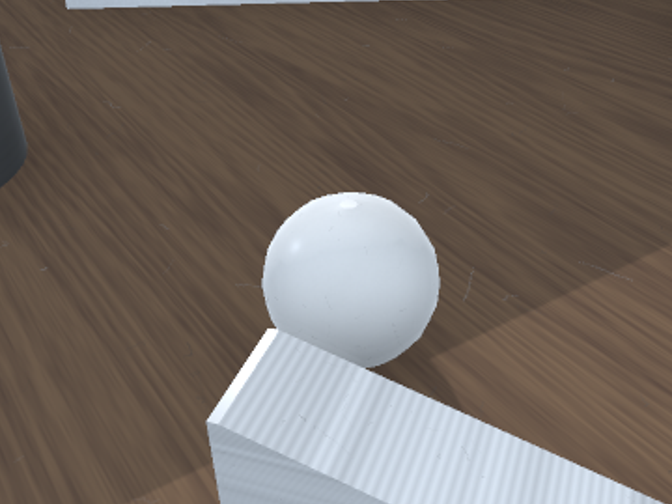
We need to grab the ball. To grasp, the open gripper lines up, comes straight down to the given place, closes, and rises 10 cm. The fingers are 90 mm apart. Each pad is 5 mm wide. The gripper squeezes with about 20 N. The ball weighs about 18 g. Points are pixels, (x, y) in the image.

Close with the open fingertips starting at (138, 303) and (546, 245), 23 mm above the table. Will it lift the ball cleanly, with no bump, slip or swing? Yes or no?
Yes
